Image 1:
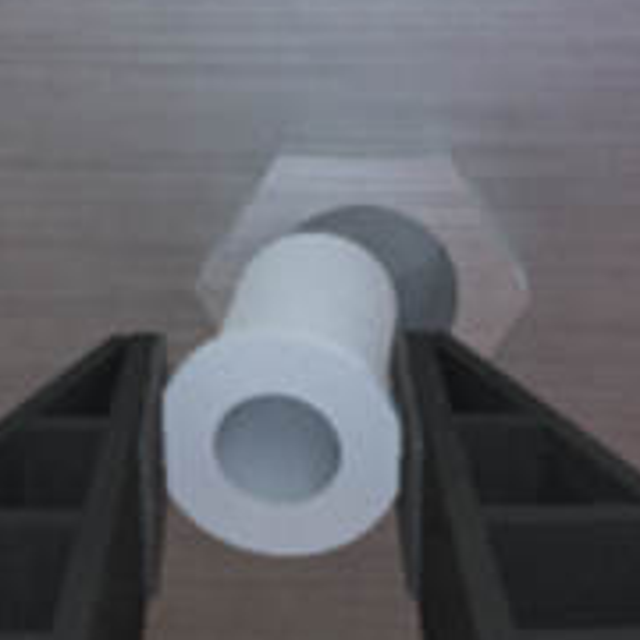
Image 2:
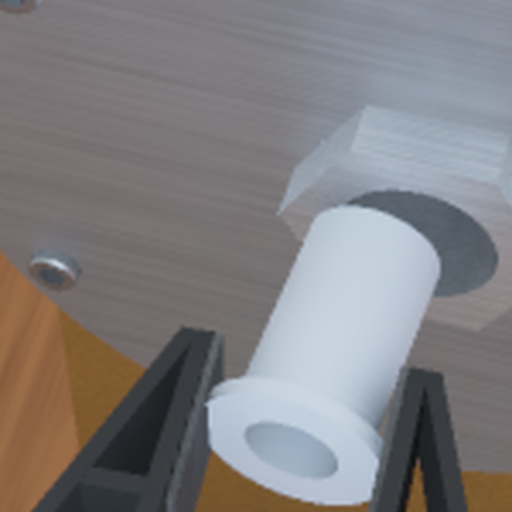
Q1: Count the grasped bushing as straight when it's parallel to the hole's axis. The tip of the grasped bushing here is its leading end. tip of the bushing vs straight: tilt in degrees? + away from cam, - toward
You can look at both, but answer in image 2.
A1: -3°

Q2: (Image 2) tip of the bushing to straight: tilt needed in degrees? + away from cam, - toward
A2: +3°

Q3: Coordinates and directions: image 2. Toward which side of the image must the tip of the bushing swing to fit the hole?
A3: Left

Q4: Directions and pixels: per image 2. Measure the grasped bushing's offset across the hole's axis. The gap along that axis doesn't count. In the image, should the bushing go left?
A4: No

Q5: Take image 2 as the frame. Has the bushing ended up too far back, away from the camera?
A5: Yes

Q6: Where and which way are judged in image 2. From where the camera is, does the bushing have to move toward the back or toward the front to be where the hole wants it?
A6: front

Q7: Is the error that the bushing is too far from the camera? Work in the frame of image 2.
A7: Yes
